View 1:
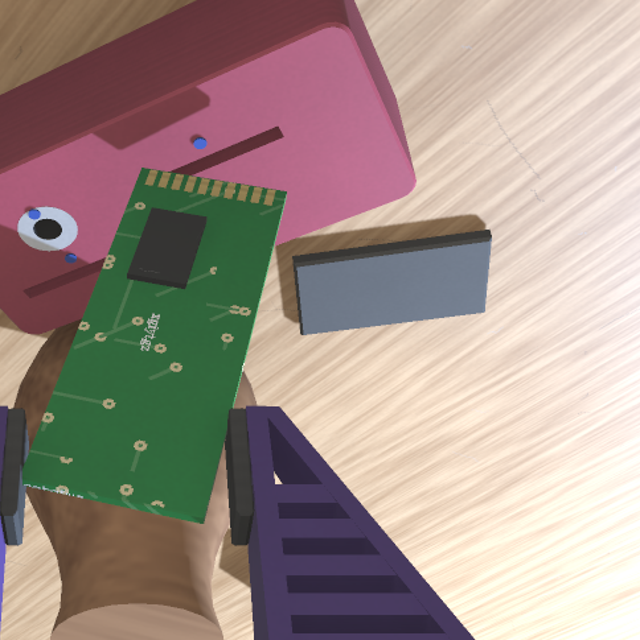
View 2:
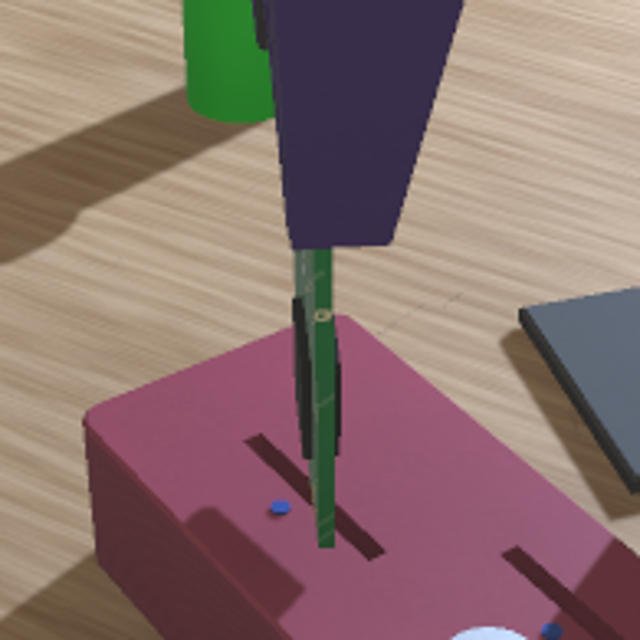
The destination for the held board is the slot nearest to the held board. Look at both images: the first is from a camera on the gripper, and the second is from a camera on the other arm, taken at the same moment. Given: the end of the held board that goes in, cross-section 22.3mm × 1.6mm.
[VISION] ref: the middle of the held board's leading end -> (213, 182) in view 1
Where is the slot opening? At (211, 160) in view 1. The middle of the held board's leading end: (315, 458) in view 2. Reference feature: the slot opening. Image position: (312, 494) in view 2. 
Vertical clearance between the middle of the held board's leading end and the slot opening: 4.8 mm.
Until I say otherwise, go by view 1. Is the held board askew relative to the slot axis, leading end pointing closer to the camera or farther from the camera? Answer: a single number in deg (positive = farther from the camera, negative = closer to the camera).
4

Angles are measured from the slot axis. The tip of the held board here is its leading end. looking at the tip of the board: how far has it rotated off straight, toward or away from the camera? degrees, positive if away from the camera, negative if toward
+4°

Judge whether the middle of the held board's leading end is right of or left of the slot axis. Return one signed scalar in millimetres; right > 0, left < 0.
0

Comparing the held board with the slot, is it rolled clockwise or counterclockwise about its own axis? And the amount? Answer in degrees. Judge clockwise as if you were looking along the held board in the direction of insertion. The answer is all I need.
clockwise, 29°

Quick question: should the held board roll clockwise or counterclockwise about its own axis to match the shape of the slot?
counterclockwise

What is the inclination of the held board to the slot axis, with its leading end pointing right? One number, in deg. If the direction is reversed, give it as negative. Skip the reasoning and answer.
14

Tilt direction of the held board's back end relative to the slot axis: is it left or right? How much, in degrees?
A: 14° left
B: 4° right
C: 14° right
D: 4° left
A
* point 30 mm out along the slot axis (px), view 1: (222, 303)
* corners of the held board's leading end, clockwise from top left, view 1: (142, 166), (287, 190), (286, 199), (142, 175)
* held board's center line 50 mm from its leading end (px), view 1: (132, 434)
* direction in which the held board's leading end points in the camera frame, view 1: [0.25, -0.74, 0.62]
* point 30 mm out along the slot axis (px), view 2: (311, 252)
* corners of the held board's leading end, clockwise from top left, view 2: (297, 373), (312, 372), (334, 548), (318, 549)
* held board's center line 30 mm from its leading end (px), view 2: (311, 262)
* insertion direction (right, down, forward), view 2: [0.00, 0.77, 0.64]
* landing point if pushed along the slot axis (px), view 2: (315, 493)
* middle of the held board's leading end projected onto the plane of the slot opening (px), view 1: (212, 162)

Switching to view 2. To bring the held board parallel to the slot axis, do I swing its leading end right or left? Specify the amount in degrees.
0°
